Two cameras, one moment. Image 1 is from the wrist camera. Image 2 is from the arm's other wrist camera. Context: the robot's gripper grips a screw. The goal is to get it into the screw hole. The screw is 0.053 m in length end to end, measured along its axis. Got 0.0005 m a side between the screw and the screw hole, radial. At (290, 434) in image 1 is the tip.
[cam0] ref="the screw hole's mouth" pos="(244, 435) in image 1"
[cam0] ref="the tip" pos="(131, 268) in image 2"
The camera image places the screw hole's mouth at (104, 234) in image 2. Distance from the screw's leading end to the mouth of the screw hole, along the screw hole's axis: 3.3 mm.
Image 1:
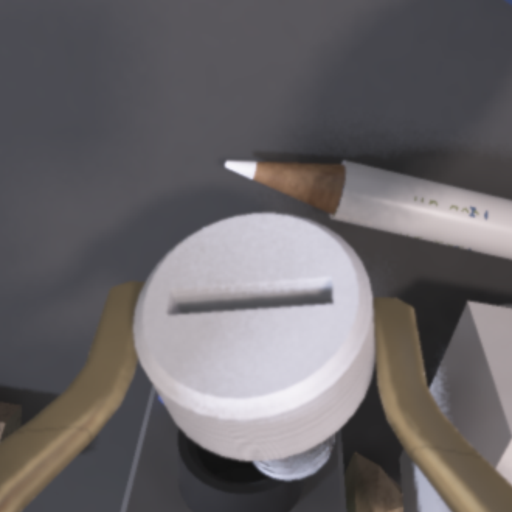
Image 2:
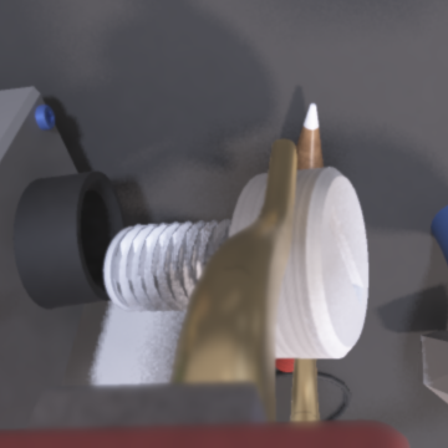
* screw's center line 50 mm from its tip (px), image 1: (252, 305)
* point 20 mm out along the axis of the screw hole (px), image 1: (248, 368)
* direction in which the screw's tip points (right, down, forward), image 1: [0.11, 0.67, 0.73]
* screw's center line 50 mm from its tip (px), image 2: (335, 259)
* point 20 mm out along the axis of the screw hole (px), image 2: (193, 221)
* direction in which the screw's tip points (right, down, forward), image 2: [-0.95, 0.10, 0.30]
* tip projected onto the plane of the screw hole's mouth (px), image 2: (117, 270)
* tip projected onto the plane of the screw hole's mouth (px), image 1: (289, 445)
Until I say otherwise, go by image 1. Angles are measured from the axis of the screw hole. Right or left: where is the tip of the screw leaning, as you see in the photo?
right
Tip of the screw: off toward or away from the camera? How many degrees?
Away, 18°
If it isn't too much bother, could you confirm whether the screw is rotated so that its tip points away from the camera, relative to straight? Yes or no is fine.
Yes
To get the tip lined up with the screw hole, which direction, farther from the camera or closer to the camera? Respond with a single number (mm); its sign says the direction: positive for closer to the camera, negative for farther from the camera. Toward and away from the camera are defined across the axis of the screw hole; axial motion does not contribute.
-2
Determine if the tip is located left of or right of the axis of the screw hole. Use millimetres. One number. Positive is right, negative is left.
10
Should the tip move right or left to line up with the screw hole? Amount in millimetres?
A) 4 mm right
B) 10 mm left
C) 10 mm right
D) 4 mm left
B
